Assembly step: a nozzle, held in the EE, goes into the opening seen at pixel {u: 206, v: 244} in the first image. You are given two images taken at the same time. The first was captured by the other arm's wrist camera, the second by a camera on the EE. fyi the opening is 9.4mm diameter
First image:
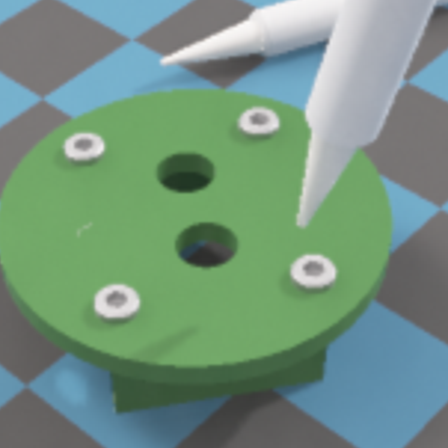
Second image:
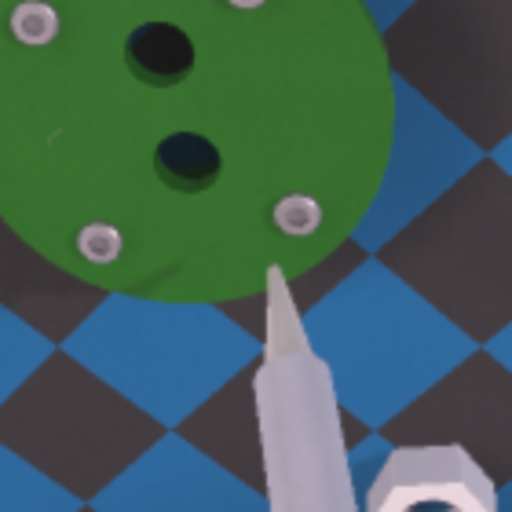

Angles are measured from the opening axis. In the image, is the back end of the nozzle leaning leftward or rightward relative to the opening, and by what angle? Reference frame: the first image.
Rightward, 10°
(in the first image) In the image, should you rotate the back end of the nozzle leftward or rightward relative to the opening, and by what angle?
Leftward, 10°
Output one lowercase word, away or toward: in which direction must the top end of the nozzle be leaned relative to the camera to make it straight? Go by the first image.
away
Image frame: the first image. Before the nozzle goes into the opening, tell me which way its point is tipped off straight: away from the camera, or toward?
Away
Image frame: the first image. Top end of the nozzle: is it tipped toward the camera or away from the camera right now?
toward
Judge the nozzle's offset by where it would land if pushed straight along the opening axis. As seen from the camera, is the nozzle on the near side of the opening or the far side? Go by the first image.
near
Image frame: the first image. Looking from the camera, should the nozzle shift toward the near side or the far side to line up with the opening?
Far side
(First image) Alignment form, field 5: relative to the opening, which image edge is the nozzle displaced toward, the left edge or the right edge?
Right edge
